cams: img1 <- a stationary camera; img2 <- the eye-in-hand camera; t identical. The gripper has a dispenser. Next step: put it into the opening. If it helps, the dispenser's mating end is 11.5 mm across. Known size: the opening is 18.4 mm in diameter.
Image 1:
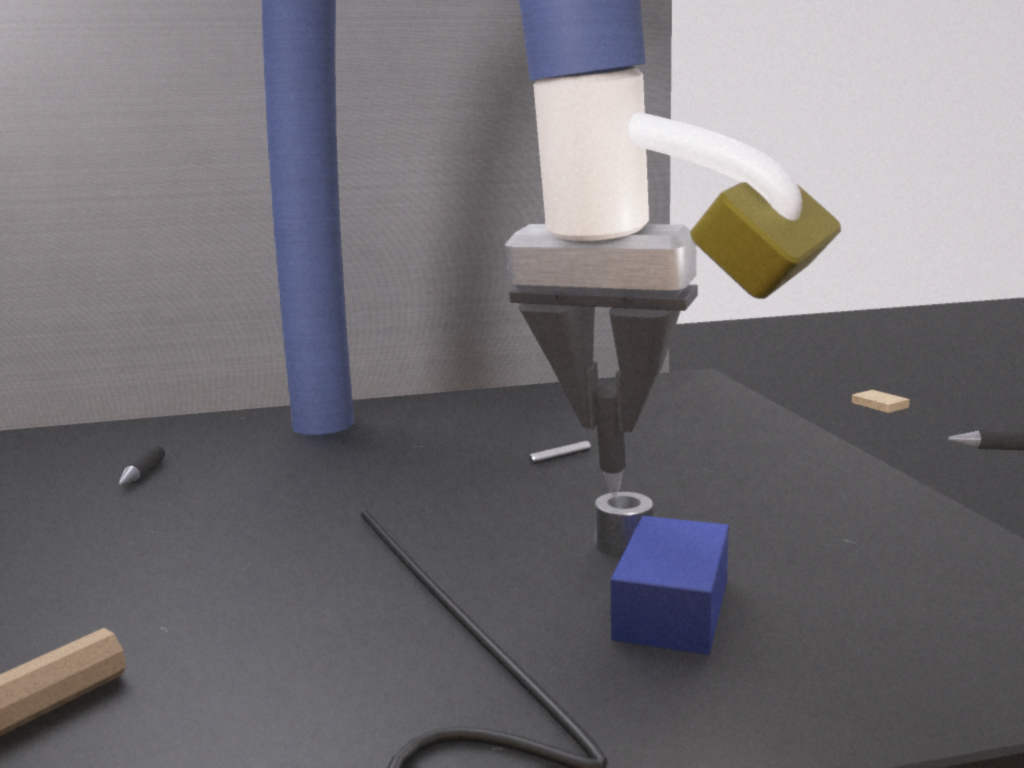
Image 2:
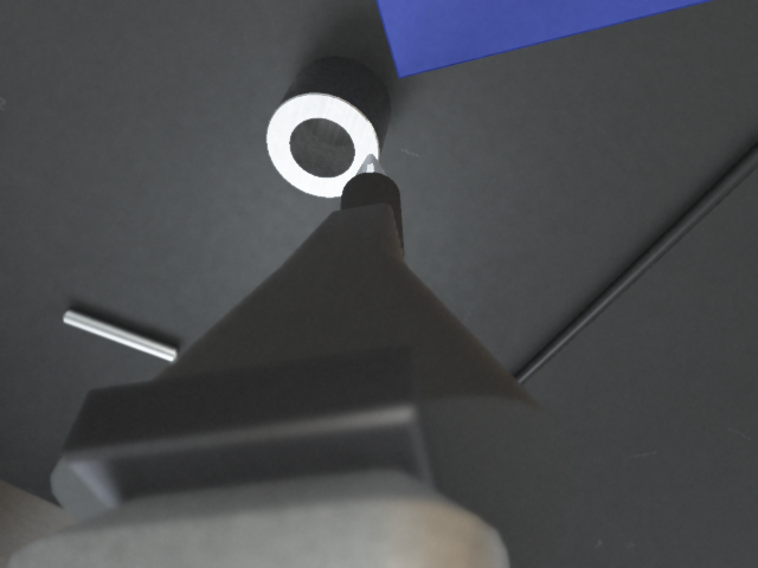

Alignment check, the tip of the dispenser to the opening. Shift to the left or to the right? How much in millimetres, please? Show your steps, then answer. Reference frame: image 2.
Leading end at (370, 157), opening at (322, 149)
Gap along the axis ≈ 7.8 mm
Pushed straight in, it lands at (375, 143)
Its miss has a component of 47.8 px to the right
Scale that way ≈ 3.73 px/mm
Offset = 47.8 / 3.73 = 12.8 mm
=> left, 12.8 mm
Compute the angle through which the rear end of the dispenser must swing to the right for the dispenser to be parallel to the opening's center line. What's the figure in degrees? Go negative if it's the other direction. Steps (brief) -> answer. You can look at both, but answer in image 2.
Leading end at (370, 157)
20 mm back along its center line: (370, 198)
If it were straight, that would be at (357, 200)
The difference has a component of 11.2 px to the right
At about 4.31 px/mm, that's 11.2 / 4.31 = 2.6 mm
Its rear end leans asin(2.6 / 20) = 7° that way, so its leading end points to the left
=> -7
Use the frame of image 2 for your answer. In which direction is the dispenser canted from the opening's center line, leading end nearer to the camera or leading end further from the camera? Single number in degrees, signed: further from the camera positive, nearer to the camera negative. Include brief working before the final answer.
Leading end at (370, 157)
20 mm back along its center line: (370, 198)
If it were straight, that would be at (357, 200)
The difference has a component of 5.9 px nearer to the camera
At about 3.57 px/mm, that's 5.9 / 3.57 = 1.7 mm
Its rear end leans asin(1.7 / 20) = 5° that way, so its leading end points further from the camera
=> 5
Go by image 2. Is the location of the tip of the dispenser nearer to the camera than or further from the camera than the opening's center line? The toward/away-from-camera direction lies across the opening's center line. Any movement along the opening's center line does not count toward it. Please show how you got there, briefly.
Image 2: leading end at (370, 157), opening at (322, 149)
Image 1: leading end at (614, 499), opening at (623, 502)
Let g be the gap along the axis, d the offset away from image 2's camera, and s the offset to the right in image 2
s ≈ 12.8 mm
In image 2 it looks -3.3 mm out along the axis: 0.53 g + 0.85 d - 0.06 s = -3.3
In image 1 it looks 1.7 mm out along the axis: 0.92 g + 0.29 d - 0.25 s = 1.7
Solving: g = 7.8 mm, d = -7.8 mm
=> nearer
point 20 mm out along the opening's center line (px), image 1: (623, 468)
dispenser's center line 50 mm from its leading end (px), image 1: (609, 414)
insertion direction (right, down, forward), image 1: [0.04, 0.97, 0.25]
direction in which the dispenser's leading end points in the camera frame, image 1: [0.10, 0.92, 0.39]
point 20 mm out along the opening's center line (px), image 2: (305, 188)
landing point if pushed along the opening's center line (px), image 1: (615, 512)
